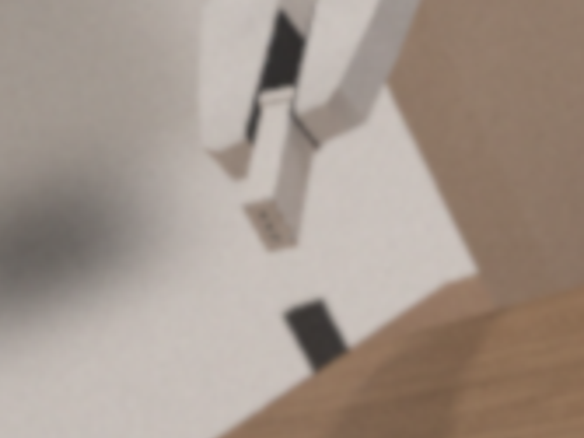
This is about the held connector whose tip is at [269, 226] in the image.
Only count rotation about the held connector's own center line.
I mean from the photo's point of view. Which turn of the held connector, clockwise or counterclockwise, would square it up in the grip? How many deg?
14° counterclockwise
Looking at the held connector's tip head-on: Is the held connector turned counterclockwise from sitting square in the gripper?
No
